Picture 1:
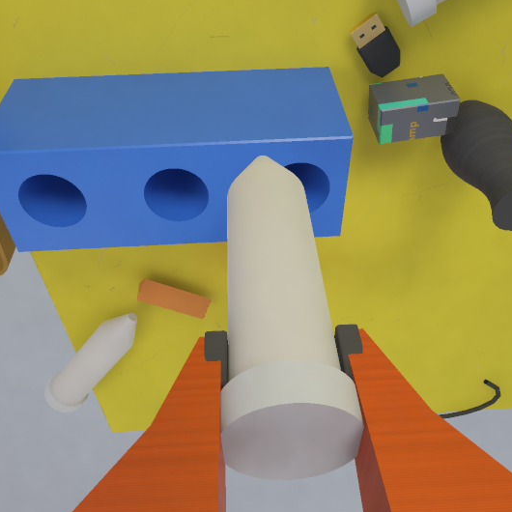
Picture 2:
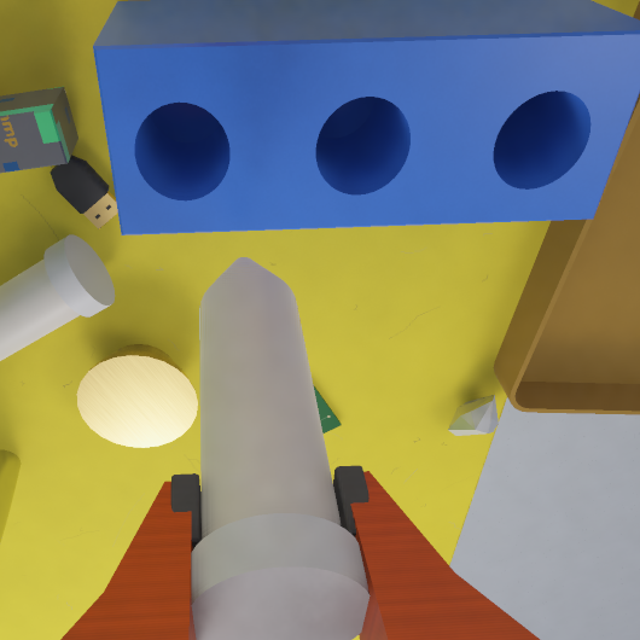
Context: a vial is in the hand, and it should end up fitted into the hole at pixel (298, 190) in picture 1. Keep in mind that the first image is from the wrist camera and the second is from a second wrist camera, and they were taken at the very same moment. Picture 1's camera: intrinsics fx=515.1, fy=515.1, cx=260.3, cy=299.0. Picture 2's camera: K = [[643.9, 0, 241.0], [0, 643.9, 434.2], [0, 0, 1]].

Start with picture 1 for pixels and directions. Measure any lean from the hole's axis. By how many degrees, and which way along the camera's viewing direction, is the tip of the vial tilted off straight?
2° away from the camera

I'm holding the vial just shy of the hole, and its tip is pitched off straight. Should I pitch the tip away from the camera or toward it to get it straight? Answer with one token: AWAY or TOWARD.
TOWARD

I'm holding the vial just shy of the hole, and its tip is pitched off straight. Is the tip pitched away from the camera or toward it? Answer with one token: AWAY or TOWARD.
AWAY

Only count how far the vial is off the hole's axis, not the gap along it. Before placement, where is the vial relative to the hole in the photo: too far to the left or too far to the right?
It's too far to the left.

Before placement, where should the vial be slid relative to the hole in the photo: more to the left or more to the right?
It should be slid more to the right.

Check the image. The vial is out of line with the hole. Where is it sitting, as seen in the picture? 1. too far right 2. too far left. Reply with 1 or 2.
2

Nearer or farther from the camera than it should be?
nearer

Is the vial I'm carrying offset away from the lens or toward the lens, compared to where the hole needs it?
It's offset toward the lens.
